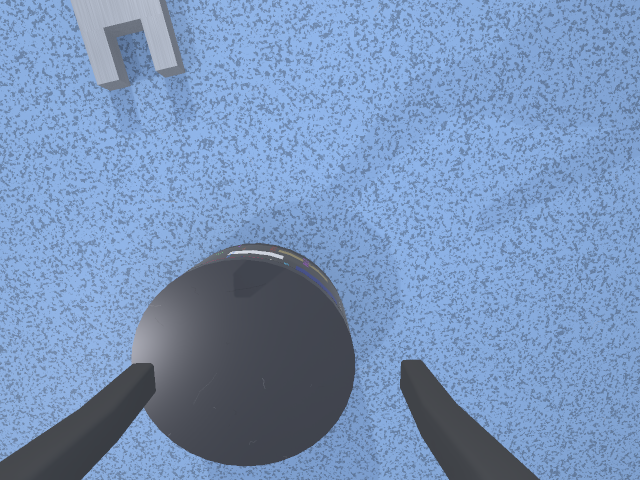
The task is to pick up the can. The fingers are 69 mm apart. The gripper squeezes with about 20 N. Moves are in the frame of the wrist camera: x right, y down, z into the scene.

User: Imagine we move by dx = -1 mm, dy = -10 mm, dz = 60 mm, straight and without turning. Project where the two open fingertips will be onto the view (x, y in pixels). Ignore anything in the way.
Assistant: [216, 303] and [366, 301]

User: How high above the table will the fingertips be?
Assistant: 6 mm

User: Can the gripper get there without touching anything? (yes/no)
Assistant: no

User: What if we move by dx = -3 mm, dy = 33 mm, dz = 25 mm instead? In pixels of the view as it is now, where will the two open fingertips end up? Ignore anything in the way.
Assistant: [181, 442] and [375, 438]

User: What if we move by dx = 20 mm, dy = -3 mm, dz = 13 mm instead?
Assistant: [237, 351] and [453, 348]

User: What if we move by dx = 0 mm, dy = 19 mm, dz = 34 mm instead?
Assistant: [198, 391] and [379, 388]

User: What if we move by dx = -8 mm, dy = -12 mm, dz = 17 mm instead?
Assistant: [154, 320] and [363, 318]

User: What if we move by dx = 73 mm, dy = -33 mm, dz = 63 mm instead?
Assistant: [377, 251] and [524, 250]

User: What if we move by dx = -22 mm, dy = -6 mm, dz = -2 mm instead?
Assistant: [71, 358] and [322, 355]

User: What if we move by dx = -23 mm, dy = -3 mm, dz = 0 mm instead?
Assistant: [71, 368] and [317, 365]
